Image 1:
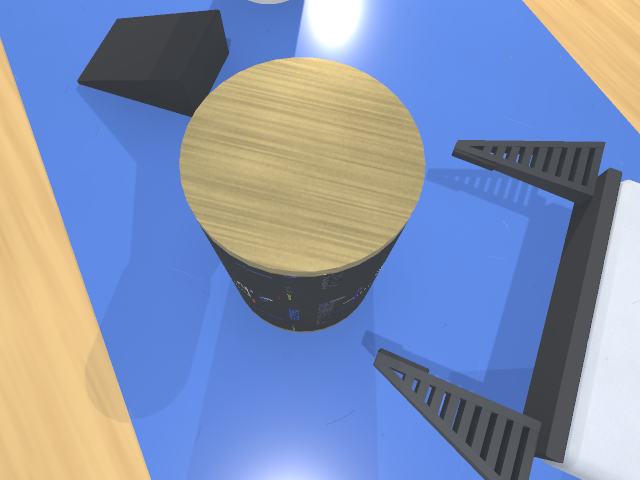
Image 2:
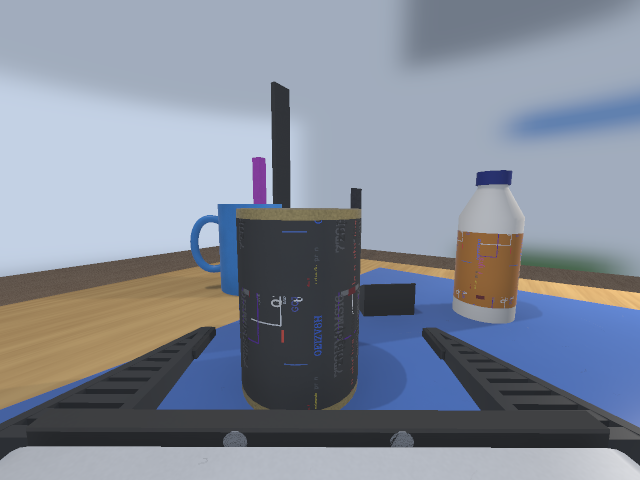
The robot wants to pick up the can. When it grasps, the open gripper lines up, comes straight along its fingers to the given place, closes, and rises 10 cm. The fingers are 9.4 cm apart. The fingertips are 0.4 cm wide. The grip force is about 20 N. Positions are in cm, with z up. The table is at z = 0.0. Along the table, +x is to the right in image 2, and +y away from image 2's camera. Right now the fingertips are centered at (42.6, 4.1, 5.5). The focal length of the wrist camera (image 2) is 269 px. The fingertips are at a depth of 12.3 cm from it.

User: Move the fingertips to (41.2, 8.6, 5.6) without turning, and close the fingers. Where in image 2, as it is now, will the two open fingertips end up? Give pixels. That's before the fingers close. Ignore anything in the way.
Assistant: (221, 296) and (372, 296)

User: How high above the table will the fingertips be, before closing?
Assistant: 5.6 cm

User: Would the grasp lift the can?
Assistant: Yes
